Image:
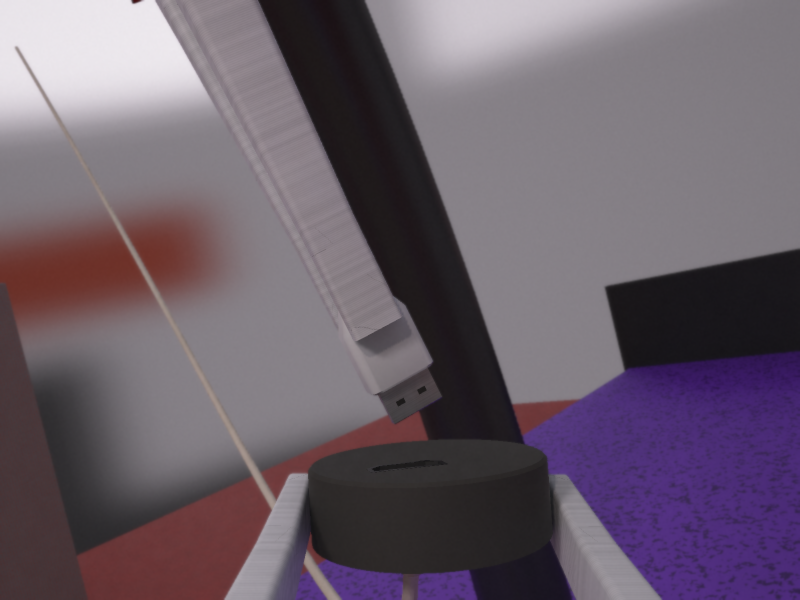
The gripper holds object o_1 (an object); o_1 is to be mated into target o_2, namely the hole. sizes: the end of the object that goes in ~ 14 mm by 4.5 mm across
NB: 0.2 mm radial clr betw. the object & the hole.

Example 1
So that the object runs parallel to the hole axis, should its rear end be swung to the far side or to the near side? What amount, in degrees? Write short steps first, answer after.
If it were straight, the object would be seen about 84° from end-on
It's seen about 76° from end-on
Its rear end leans 84 - 76 = 8° to the near side, so its tip points to the far side
=> 8° to the far side
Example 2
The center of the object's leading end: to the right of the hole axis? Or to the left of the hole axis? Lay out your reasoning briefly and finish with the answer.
Tip at (416, 410), hole at (405, 465)
Gap along the axis ≈ 8.2 mm
Pushed straight in, it lands at (418, 442)
Its miss has a component of 14.0 px right
Scale that way ≈ 4.34 px/mm
Offset = 14.0 / 4.34 = 3.2 mm
=> right
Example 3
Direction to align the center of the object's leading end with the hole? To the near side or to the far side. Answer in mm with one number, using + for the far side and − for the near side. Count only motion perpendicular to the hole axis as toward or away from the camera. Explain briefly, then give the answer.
Tip at (416, 410), hole at (405, 465)
Gap along the axis ≈ 8.2 mm
Pushed straight in, it lands at (418, 442)
Its miss has a component of 22.2 px to the far side
Scale that way ≈ 0.74 px/mm
Offset = 22.2 / 0.74 = 30.0 mm
=> -30.0
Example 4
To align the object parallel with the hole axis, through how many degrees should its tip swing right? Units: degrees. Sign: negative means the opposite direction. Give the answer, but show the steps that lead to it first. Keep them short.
Tip at (416, 410)
20 mm back along its center line: (381, 340)
If it were straight, that would be at (411, 331)
The difference has a component of 30.8 px left
At about 3.95 px/mm, that's 30.8 / 3.95 = 7.8 mm
Its rear end leans asin(7.8 / 20) = 23° that way, so its tip points right
=> -23
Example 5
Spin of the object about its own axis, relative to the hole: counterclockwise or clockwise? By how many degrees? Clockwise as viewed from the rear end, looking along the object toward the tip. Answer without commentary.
1° clockwise
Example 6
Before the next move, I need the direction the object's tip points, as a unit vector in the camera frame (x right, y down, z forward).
[0.45, 0.89, 0.09]
